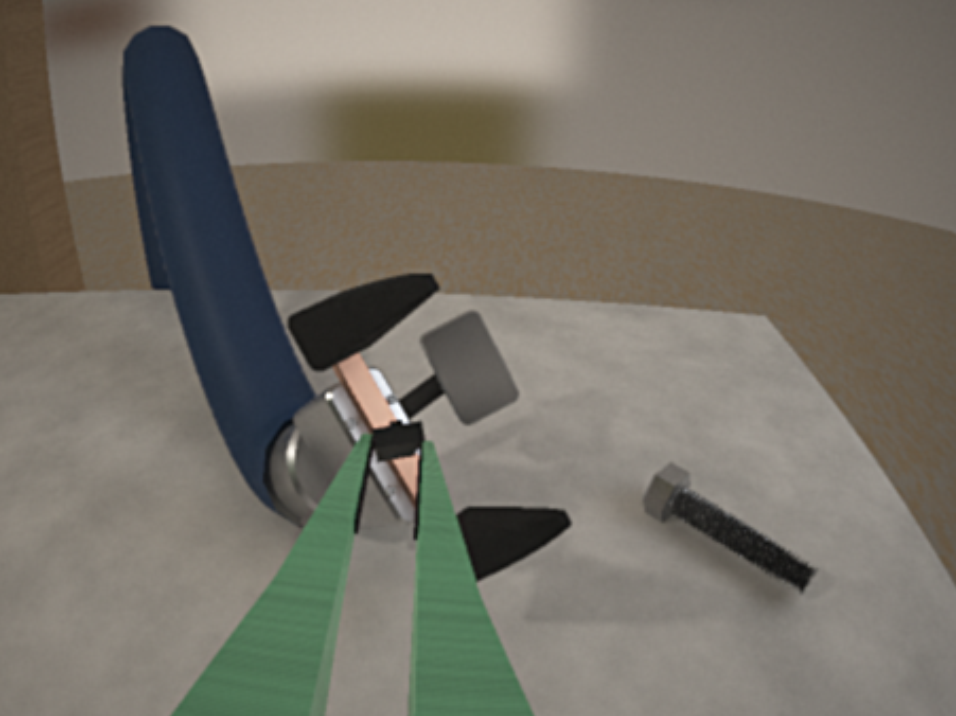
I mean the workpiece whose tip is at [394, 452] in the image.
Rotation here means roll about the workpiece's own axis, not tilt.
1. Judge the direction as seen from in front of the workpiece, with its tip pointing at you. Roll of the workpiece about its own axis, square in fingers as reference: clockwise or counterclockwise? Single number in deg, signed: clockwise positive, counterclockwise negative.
16.1
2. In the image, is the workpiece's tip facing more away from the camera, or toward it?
Away
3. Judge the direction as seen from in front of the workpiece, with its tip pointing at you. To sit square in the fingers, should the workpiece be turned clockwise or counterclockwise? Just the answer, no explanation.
Counterclockwise
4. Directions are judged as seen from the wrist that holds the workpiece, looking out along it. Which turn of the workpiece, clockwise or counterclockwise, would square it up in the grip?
Clockwise
